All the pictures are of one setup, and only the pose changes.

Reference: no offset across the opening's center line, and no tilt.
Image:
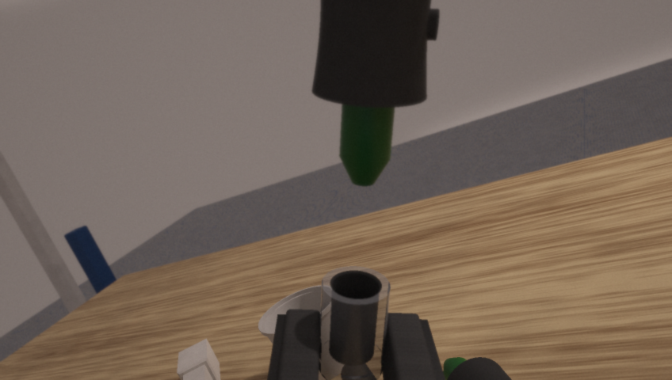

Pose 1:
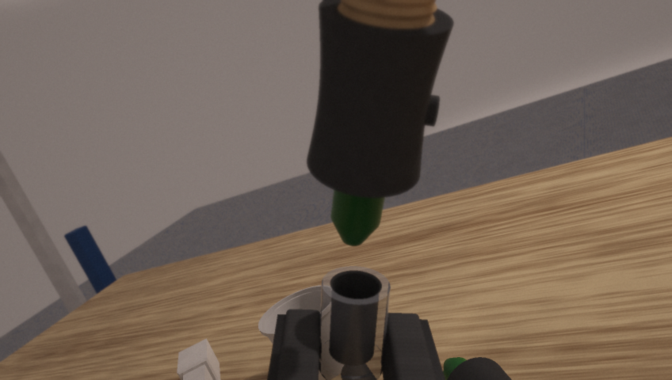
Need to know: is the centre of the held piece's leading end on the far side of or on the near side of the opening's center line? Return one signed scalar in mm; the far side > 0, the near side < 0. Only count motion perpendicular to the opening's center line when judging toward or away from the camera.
-1.8
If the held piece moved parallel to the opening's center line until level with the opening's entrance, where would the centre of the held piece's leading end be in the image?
(349, 287)
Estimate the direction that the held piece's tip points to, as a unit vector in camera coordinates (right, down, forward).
[-0.10, 0.82, 0.56]

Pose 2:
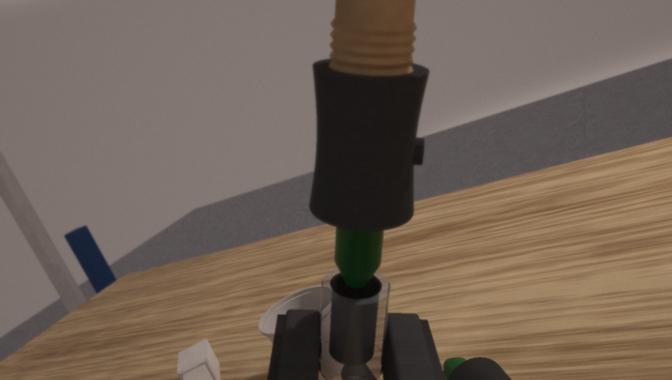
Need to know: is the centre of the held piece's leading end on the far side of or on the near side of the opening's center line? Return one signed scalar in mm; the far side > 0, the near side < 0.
0.1
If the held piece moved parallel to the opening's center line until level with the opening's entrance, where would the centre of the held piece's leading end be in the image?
(356, 283)
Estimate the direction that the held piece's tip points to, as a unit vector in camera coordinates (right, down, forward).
[-0.04, 0.92, 0.39]

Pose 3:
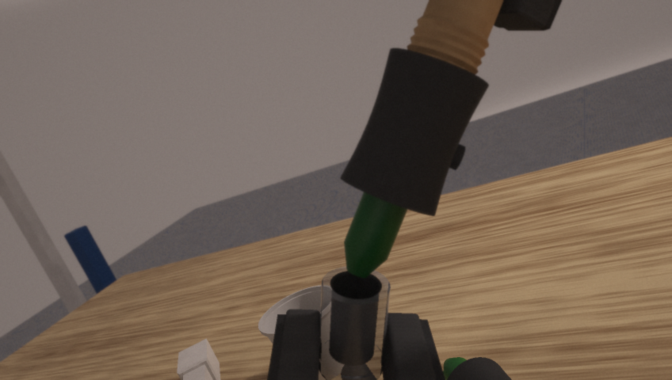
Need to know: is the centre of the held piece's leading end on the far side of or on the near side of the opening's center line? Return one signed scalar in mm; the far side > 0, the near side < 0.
0.0
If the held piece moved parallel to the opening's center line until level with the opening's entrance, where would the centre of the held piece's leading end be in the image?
(355, 284)
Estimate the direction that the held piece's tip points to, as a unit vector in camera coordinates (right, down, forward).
[-0.36, 0.93, 0.13]
